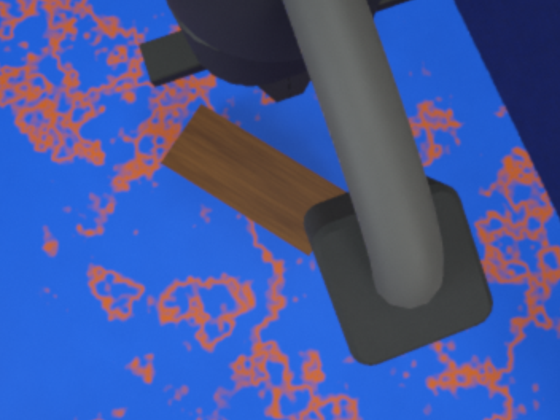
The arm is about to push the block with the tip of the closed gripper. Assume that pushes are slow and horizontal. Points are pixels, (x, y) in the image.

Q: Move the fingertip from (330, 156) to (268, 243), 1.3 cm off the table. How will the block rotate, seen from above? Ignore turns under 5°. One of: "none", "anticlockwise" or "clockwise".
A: clockwise
